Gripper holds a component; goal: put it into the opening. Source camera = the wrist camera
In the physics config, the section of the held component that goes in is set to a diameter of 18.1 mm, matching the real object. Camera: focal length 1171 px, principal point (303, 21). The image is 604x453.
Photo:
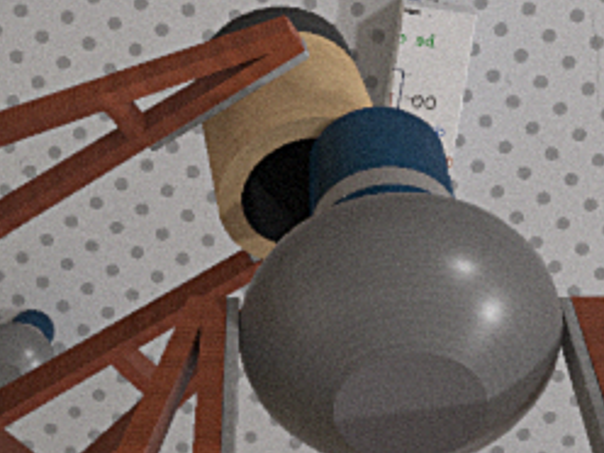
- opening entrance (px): (309, 193)
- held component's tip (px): (376, 160)
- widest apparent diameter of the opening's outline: 137 px
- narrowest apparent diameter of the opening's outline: 106 px
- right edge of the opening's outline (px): (373, 171)
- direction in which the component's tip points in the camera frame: [-0.03, -0.49, 0.87]
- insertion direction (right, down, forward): [-0.18, -0.50, 0.85]
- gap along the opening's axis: 1 mm
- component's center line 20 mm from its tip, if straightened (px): (416, 261)
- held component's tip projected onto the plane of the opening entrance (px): (373, 153)
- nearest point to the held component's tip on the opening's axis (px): (311, 200)
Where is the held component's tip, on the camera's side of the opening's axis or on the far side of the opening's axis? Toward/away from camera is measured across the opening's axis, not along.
camera's side
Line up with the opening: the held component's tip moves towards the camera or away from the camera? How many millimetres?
3 mm away
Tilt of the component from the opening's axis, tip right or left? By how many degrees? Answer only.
8° right
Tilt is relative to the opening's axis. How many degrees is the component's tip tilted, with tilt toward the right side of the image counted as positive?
8°
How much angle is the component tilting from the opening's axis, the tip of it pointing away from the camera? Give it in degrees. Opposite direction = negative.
3
